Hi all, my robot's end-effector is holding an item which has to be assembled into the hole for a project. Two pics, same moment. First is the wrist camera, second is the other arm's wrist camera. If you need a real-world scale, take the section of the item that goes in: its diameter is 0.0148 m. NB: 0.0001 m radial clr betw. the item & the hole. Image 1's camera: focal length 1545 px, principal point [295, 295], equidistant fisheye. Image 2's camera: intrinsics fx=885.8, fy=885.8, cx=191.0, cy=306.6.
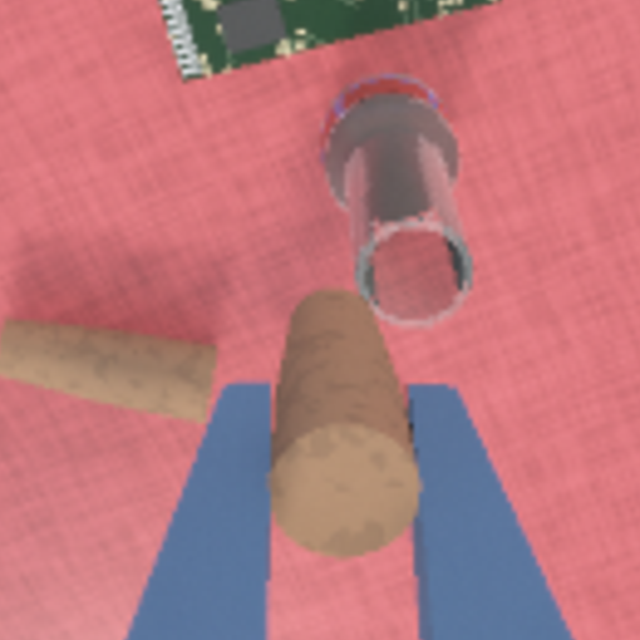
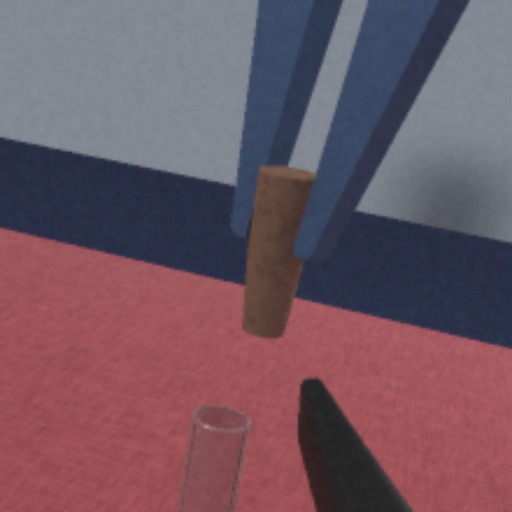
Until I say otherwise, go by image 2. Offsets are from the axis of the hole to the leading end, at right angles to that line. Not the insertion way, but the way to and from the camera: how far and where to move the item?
12.8 mm farther from the camera
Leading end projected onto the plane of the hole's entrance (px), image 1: [326, 235]
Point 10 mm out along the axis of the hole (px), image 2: [227, 386]
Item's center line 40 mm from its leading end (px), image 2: [288, 183]
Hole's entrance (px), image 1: [414, 275]
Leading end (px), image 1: [333, 329]
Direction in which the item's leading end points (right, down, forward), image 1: [-0.01, -0.37, 0.93]
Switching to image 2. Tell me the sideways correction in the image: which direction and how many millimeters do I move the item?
Left, 7.2 mm
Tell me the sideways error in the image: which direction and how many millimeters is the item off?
Right, 7.2 mm
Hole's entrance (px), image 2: [221, 417]
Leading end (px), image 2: [263, 330]
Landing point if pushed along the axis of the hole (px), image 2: [243, 441]
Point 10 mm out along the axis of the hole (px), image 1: [420, 301]
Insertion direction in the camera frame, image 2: [-0.15, 0.94, 0.31]
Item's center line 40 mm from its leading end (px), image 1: [343, 480]
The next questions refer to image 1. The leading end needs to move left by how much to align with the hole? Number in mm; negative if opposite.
-12.2
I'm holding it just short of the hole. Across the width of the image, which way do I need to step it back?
To the right.
